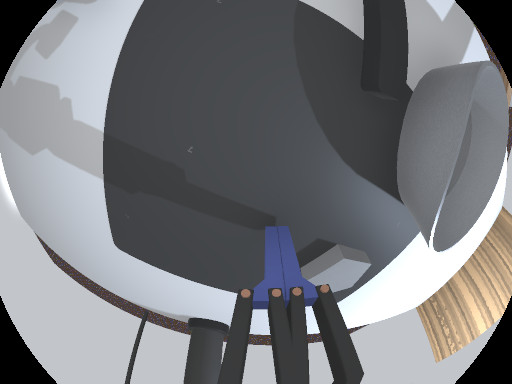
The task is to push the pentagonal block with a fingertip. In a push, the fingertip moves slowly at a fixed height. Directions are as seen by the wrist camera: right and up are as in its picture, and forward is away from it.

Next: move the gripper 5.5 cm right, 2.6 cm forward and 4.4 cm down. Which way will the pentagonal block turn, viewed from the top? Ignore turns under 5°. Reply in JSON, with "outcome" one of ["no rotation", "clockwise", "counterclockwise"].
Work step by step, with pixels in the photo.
The push goes from (276, 232) to (326, 266).
In the photo, it goes mostly right.
The center of mass is at (335, 273).
The push's line passes through the center of mass.
Pushing right, through the center of mass, slides it with almost no turn.
Answer: {"outcome": "no rotation"}

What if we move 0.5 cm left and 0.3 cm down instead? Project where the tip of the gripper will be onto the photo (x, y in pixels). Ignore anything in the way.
(269, 236)
